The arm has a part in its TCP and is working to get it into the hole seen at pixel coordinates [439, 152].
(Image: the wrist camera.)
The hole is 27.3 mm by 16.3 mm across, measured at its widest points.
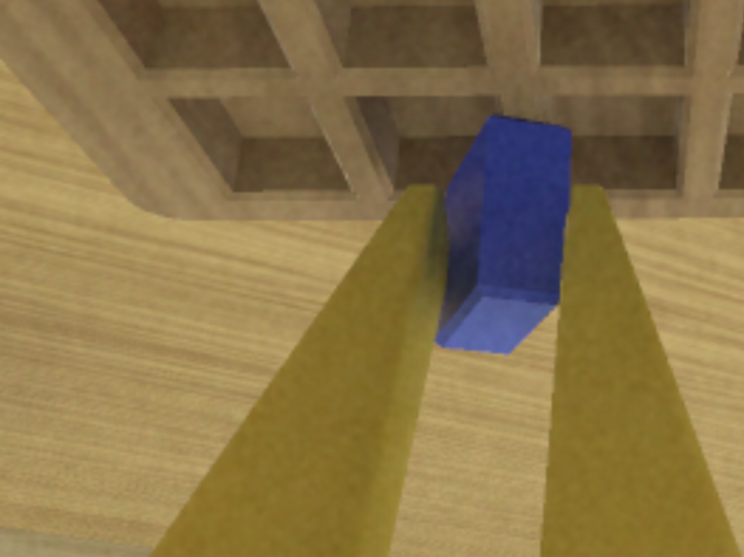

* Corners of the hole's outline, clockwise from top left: [352, 100], [492, 99], [513, 196], [393, 197]
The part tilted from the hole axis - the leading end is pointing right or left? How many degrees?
0 degrees
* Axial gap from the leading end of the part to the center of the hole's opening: 0 mm
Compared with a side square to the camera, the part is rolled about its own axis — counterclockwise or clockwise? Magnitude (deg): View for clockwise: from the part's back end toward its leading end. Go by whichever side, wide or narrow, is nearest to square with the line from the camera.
14 degrees clockwise
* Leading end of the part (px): [506, 153]
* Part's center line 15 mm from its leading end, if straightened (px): [499, 268]
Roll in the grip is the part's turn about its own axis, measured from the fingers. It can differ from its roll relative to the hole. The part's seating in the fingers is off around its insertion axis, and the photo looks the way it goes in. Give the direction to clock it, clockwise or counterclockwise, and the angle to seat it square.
counterclockwise, 21°
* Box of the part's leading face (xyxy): [455, 114, 561, 188]
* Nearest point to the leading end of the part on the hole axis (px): [439, 153]
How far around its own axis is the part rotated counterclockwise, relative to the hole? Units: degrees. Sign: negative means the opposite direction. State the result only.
-21
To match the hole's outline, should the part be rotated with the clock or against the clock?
against
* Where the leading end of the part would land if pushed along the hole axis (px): [506, 152]
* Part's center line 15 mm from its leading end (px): [499, 268]
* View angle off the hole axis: 64 degrees
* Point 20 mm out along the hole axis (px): [424, 307]
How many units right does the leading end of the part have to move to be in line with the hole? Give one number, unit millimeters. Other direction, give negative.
-8
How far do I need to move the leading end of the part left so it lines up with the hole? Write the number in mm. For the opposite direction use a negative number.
+8
